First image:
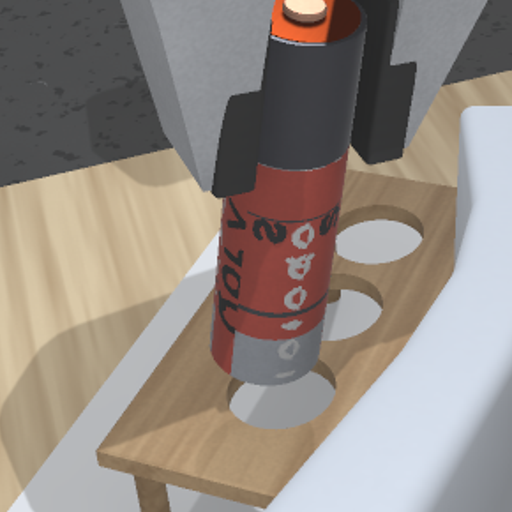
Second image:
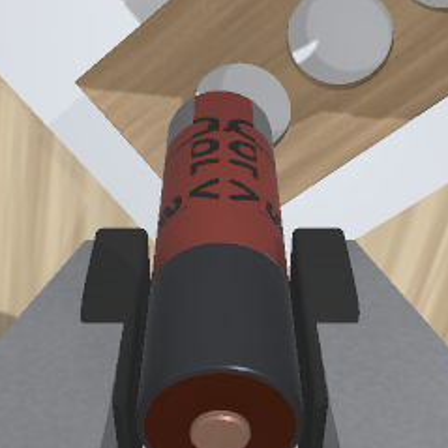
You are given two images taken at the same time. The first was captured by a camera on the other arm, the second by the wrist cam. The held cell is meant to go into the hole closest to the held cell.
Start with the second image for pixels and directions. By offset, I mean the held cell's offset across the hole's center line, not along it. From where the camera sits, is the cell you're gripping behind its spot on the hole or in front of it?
Behind
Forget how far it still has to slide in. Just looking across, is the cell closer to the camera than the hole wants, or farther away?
farther away
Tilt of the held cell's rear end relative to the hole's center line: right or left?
right
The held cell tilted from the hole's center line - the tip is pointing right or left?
left
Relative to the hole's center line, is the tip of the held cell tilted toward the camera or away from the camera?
toward
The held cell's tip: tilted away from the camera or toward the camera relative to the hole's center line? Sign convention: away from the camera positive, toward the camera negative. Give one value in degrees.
-3
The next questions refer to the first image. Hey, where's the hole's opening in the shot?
(281, 389)
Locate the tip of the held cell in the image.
(264, 347)
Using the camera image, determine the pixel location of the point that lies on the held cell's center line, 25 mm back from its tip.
(278, 229)
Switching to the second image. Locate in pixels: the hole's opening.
(240, 112)
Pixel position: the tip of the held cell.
(219, 137)
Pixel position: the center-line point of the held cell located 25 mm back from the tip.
(219, 218)
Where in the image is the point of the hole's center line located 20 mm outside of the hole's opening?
(225, 153)
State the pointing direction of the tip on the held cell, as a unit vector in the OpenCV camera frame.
[0.00, -0.59, 0.81]
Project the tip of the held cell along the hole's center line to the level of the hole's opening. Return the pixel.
(228, 115)
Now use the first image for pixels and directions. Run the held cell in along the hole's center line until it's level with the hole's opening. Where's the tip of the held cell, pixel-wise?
(271, 397)
